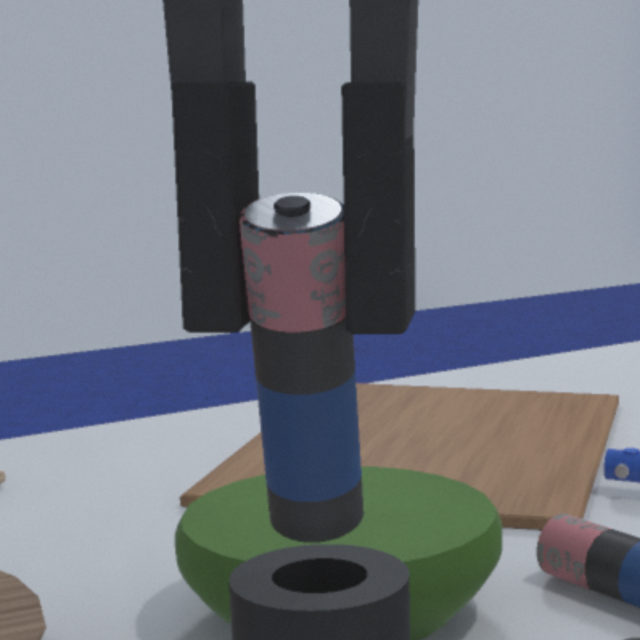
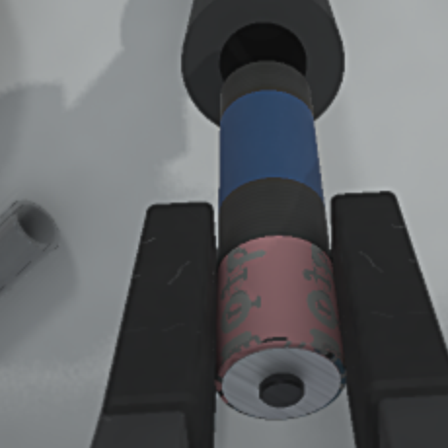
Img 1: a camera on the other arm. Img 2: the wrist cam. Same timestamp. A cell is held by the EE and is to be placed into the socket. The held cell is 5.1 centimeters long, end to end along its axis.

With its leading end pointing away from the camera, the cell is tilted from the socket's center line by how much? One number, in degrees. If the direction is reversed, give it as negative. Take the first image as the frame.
16
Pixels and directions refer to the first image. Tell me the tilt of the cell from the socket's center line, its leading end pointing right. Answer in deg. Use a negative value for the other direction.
2
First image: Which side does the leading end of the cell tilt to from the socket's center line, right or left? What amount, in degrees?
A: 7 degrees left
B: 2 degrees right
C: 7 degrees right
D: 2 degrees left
B
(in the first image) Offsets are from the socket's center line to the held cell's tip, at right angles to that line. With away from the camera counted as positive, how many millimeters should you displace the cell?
1.7 mm
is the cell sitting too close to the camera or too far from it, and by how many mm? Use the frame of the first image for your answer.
too close to the camera, 1.7 mm
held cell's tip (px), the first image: (317, 516)
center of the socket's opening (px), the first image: (319, 575)
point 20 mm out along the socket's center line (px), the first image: (316, 451)
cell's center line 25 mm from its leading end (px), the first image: (305, 373)
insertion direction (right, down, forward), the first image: [0.00, 0.97, 0.23]
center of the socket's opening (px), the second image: (263, 64)
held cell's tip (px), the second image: (265, 96)
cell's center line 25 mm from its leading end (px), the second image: (271, 213)
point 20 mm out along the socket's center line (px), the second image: (265, 111)
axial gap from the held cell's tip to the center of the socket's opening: 10.1 mm
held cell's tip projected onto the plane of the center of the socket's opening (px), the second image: (264, 73)
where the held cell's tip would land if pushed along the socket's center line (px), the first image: (318, 579)
